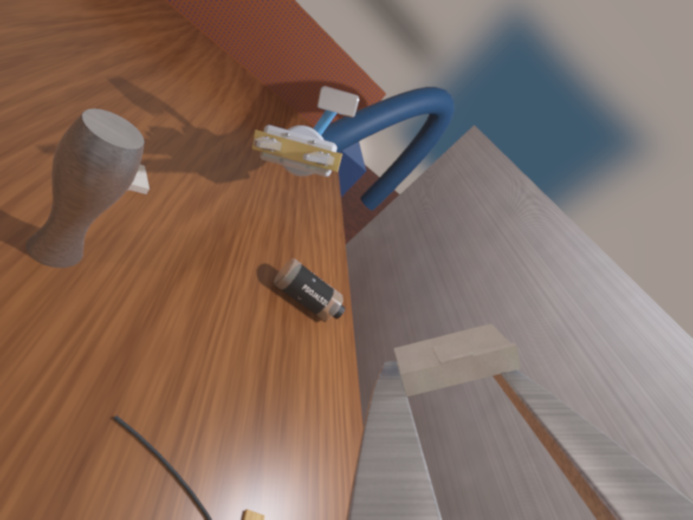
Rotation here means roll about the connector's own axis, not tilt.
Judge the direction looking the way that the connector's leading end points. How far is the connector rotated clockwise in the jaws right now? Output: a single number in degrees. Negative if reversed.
-16

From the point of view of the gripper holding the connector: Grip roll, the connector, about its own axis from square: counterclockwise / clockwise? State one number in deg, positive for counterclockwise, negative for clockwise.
+16

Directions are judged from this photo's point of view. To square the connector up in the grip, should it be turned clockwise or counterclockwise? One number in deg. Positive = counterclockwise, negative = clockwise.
-16

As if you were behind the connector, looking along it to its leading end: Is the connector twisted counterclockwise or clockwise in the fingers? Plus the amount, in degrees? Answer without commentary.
16° counterclockwise
